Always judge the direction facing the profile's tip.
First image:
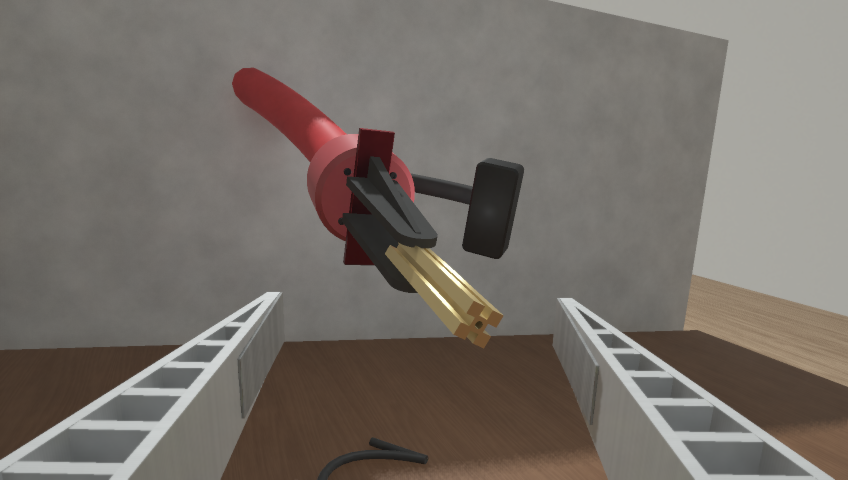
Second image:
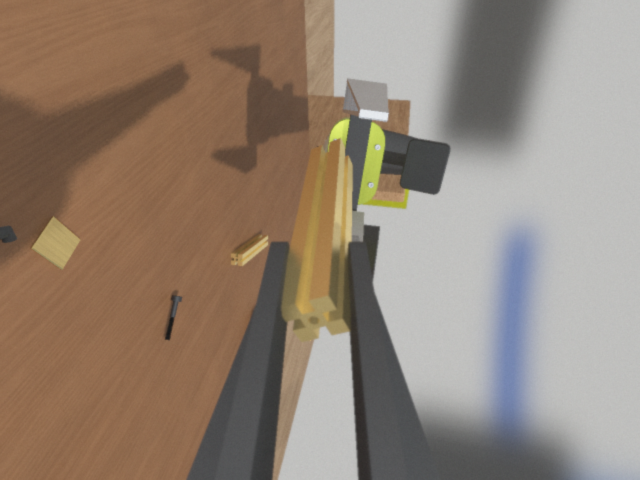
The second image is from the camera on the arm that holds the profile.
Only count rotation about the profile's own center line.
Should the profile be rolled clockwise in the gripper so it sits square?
No
